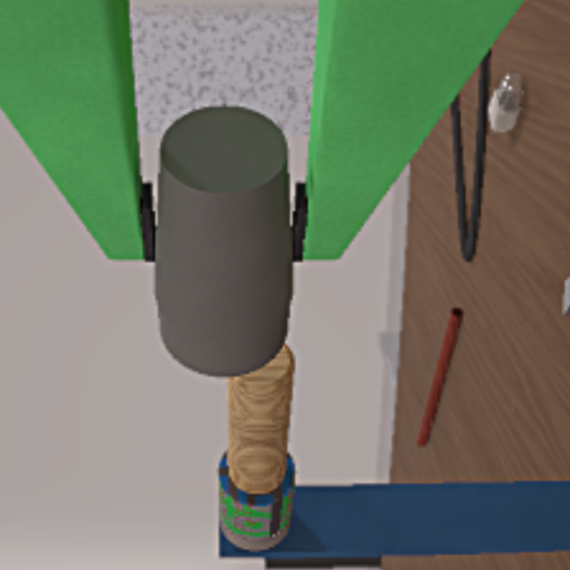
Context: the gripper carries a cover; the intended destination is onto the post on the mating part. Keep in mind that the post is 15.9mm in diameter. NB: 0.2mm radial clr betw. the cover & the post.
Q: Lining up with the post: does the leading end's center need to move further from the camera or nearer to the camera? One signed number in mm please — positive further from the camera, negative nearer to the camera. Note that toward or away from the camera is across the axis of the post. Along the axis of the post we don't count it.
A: +8.4
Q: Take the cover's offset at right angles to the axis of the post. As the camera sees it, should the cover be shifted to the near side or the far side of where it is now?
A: the far side
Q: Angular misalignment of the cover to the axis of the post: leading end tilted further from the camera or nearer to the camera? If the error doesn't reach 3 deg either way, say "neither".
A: neither
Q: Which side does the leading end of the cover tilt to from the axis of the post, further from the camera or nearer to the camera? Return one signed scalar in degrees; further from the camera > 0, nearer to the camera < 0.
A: 0.0
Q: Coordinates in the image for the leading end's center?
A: [223, 323]
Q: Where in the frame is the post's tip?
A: [260, 359]
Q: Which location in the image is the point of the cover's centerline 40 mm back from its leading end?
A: [223, 186]
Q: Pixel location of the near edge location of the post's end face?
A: [260, 384]
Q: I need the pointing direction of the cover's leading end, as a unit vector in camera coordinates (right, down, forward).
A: [0.00, 0.49, 0.87]
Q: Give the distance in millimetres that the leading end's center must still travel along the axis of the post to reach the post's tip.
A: 26.0 mm
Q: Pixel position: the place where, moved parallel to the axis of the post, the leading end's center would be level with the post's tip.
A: [225, 390]
